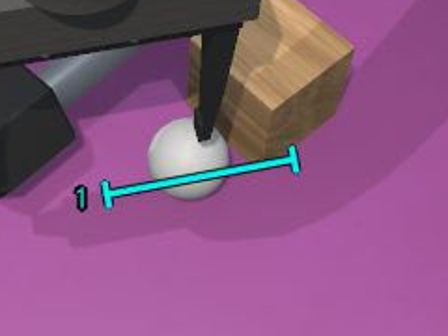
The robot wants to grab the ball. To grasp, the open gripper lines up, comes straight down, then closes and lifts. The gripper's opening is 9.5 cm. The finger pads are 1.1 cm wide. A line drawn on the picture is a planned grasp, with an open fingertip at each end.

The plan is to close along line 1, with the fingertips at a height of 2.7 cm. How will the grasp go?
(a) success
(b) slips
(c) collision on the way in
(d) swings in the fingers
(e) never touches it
b
